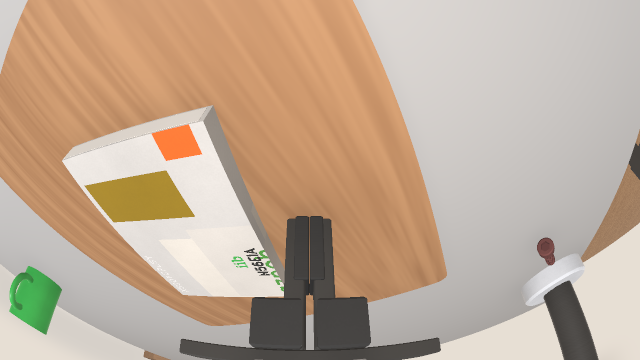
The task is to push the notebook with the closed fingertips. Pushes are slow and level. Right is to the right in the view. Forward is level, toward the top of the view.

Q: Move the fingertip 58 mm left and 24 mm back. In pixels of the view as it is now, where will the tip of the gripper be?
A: (210, 253)

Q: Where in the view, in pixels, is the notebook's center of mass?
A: (188, 236)

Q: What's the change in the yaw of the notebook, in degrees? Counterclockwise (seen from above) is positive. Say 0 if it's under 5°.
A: -20
